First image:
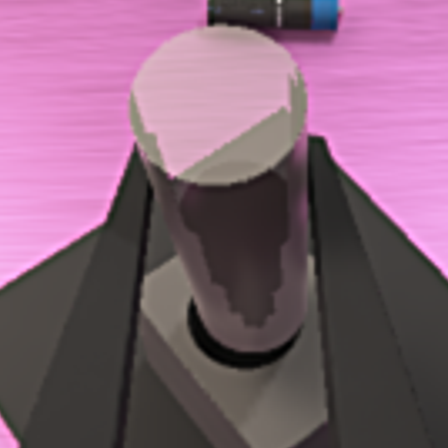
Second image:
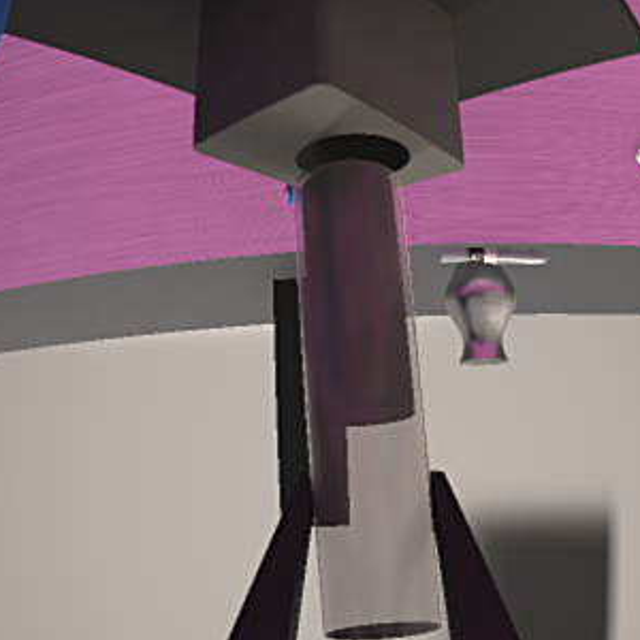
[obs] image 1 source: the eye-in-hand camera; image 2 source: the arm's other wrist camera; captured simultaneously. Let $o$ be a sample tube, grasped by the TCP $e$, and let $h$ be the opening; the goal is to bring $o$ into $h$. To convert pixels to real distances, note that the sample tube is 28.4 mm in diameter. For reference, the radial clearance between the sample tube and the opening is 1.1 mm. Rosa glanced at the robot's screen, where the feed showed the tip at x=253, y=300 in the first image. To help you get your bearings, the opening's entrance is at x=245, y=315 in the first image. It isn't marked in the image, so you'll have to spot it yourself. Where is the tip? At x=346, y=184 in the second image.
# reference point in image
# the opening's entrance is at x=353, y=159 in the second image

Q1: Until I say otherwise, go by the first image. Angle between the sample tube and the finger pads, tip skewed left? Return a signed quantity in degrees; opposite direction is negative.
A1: -4

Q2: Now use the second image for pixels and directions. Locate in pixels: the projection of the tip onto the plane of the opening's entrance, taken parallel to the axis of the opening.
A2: x=345, y=161

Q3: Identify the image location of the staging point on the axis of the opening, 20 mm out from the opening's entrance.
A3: x=355, y=227

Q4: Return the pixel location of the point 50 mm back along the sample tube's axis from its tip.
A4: x=361, y=361

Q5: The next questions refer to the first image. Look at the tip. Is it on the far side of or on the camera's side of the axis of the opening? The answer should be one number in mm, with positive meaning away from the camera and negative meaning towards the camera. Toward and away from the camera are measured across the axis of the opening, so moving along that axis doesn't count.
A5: 1.4

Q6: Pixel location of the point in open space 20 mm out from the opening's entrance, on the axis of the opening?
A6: x=244, y=285

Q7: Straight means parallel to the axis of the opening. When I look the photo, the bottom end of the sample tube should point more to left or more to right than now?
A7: left

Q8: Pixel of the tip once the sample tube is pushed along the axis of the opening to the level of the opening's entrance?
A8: x=253, y=310

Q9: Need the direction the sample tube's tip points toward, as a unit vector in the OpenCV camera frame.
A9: [0.08, 0.50, 0.86]

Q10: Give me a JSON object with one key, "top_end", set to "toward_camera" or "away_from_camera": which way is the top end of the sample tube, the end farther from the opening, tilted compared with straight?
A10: {"top_end": "toward_camera"}

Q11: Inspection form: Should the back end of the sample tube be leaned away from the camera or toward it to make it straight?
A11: The back end should be leaned 7° away from the camera.

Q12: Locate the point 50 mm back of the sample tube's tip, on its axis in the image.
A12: x=241, y=237

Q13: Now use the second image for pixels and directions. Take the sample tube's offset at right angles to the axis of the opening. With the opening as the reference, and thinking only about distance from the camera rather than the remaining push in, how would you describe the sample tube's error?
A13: Further from the camera than the target

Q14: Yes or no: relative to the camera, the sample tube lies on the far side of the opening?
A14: Yes

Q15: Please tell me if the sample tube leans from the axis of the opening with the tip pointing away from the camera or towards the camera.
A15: away

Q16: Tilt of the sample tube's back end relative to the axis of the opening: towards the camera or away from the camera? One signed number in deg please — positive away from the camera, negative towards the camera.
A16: -7
